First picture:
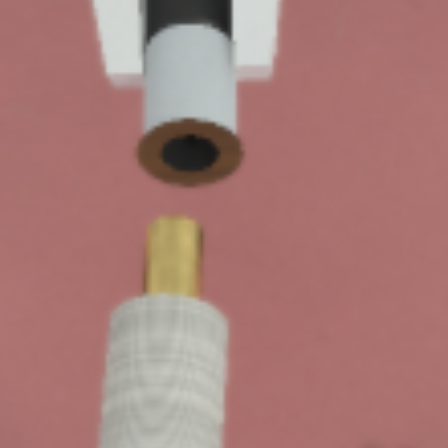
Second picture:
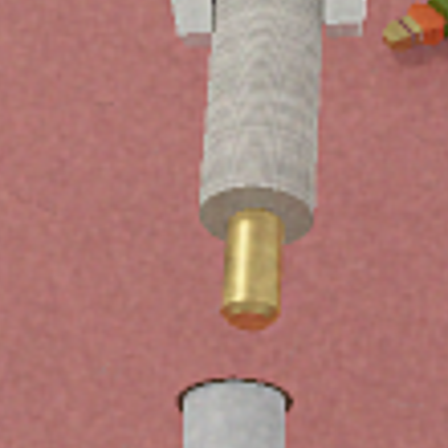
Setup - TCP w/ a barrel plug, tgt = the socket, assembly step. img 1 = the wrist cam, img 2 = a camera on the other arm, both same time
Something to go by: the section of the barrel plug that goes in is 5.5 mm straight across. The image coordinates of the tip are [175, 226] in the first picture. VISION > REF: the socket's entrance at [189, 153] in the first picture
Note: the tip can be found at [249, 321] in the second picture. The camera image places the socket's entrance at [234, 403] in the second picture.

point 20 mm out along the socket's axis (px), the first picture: [189, 331]
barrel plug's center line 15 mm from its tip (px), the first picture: [166, 363]
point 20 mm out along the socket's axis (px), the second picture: [236, 210]
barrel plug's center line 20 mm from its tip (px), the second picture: [261, 137]
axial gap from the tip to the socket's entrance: 8.3 mm
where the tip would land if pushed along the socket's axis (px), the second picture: [249, 404]
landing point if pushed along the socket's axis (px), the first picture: [176, 155]
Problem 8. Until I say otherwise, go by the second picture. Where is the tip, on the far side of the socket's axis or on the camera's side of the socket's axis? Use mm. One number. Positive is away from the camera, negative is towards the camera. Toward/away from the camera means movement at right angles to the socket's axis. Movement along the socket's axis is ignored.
+0.2
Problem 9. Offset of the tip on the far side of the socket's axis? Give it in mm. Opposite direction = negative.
+0.2
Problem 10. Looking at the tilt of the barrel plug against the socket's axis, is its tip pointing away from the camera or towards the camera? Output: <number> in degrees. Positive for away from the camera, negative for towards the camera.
0
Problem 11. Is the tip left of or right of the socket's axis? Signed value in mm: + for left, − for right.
-1.3
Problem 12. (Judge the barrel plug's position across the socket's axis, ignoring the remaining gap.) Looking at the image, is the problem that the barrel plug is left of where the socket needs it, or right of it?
It's right of it.
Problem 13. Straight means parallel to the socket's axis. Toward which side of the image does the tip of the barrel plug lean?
Left
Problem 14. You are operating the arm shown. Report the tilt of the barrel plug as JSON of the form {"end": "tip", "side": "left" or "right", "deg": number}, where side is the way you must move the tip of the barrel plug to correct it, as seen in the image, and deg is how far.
{"end": "tip", "side": "right", "deg": 3}
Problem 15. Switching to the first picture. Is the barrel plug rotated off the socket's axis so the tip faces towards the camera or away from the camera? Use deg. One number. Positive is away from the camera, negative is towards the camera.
0
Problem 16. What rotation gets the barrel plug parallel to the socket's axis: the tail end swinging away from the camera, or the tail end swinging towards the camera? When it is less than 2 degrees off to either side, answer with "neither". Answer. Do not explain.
neither
